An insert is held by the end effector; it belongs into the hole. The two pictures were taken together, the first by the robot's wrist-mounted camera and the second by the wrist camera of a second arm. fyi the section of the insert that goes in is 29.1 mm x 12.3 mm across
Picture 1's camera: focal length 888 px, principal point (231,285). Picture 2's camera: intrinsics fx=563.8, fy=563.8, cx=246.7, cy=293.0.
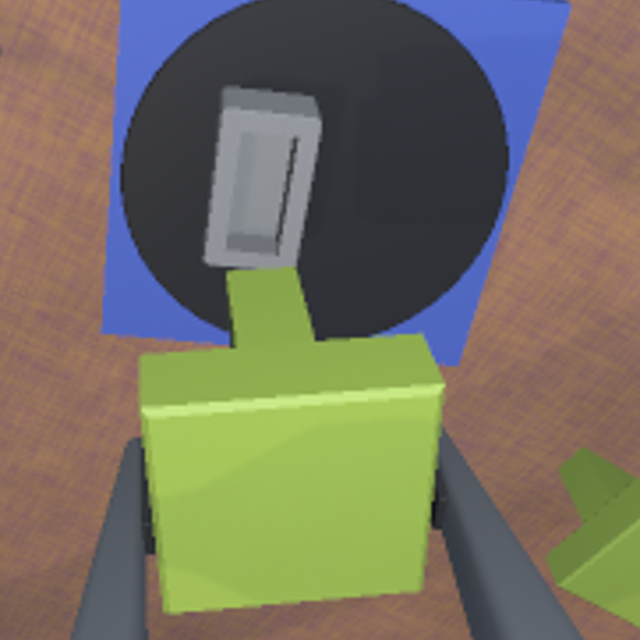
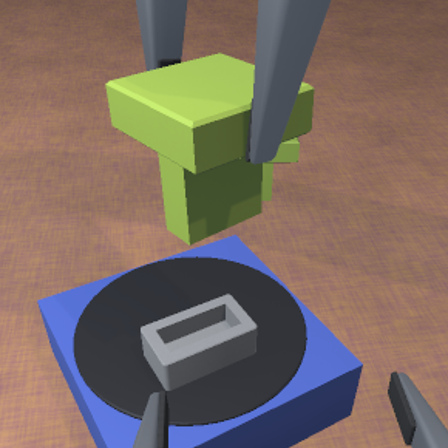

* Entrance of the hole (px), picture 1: (260,195)
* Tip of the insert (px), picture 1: (262,336)
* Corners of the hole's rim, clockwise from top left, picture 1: (241,131), (298,137), (278,255), (225,250)
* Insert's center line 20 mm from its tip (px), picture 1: (275,405)
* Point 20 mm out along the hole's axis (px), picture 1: (265,237)
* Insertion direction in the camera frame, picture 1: [-0.02, -0.52, 0.86]
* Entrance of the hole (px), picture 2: (199,326)
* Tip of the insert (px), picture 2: (215,220)
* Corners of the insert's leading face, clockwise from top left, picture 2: (166,229), (237,198), (261,212), (189,245)
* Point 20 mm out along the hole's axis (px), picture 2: (197,286)
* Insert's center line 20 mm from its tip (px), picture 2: (212,163)
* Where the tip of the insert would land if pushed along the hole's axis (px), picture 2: (217,321)
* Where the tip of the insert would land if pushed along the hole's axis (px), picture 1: (252,223)
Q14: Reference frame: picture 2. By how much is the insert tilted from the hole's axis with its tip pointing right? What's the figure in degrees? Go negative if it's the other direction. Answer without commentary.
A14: 1
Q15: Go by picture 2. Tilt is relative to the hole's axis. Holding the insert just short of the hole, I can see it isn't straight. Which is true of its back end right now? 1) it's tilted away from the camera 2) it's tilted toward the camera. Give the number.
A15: 1
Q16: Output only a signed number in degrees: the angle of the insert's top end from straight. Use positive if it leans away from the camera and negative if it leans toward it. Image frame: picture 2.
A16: 3
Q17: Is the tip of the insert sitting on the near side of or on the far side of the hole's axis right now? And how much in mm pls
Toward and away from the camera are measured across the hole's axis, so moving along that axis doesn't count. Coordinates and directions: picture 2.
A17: 2.5 mm to the far side
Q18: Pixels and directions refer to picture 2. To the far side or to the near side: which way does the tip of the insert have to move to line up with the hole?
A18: Near side
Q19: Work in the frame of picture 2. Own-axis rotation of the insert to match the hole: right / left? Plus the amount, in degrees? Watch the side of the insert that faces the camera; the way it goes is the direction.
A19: 9 degrees left
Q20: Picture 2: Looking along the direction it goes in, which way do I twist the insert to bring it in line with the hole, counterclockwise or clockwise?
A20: Twist it 9° clockwise.
